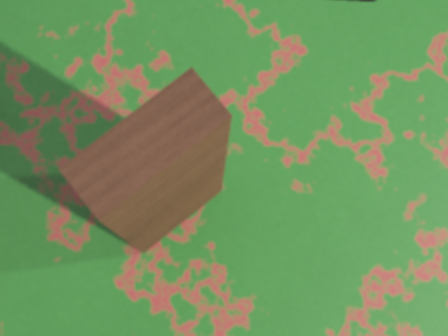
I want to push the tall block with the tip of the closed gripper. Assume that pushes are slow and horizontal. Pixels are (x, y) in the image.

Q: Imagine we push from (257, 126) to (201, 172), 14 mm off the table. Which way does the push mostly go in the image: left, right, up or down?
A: left

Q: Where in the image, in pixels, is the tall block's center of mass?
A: (161, 183)

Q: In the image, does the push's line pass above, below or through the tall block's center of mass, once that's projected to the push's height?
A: Through it

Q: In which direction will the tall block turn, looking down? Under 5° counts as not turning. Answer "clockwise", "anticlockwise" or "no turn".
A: no turn
